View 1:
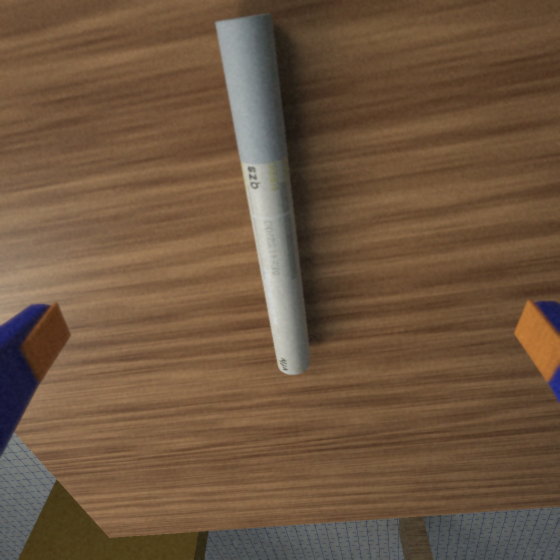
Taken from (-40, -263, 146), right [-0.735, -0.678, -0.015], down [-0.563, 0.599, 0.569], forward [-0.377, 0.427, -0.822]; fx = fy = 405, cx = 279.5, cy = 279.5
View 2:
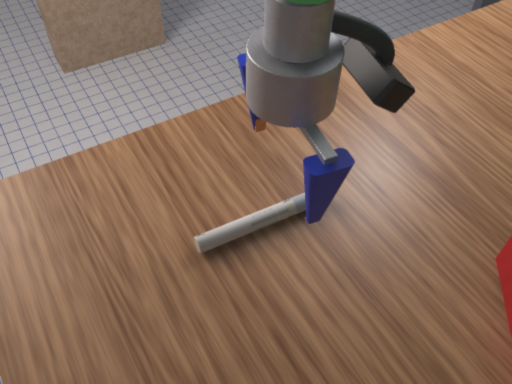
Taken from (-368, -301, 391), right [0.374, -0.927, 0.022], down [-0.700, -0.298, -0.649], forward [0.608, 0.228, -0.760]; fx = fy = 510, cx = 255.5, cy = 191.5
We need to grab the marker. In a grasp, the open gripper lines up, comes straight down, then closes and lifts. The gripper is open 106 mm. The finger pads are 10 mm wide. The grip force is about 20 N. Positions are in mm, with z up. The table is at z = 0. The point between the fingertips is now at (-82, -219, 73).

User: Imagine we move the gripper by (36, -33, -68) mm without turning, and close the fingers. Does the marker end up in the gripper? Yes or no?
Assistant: Yes

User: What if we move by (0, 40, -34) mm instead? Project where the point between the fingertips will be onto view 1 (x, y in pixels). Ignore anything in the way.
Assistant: (208, 319)

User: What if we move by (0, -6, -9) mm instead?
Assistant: (305, 281)

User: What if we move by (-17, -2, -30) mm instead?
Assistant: (334, 279)
